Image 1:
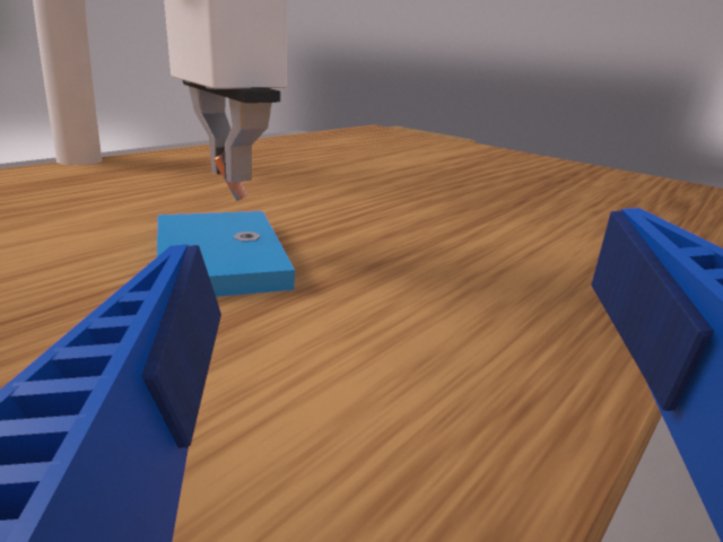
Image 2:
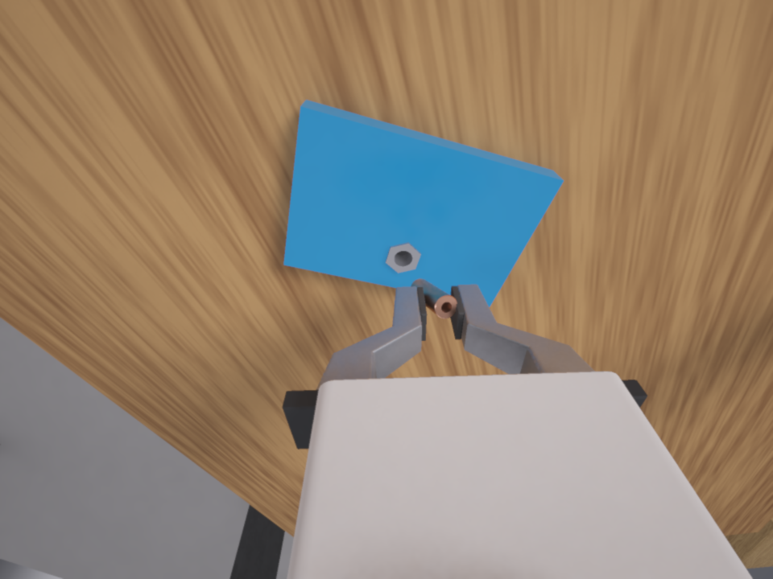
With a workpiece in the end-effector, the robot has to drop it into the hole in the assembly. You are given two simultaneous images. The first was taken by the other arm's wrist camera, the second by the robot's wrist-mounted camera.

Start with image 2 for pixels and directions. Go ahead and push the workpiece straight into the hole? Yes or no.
No. Swing the workpiece's tail end 16.4° left and 21.9° away from the camera, pivoting on its leading end. Shift the workpiece 6.0 mm left and 0.8 mm toward the camera. Then guide it straight in.
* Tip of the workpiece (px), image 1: [242, 197]
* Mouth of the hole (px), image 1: [247, 236]
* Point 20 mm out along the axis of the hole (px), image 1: [246, 205]
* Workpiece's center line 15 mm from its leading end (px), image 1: [230, 176]
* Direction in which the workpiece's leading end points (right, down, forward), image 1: [0.40, 0.83, 0.39]
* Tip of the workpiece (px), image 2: [419, 288]
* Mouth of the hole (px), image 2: [403, 258]
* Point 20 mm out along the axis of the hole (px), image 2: [405, 283]
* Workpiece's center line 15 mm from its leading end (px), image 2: [432, 297]
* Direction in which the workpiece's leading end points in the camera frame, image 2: [-0.24, -0.25, 0.94]
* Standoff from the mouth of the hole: 23.5 mm
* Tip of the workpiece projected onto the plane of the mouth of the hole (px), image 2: [415, 258]
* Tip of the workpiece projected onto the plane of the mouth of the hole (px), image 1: [243, 233]
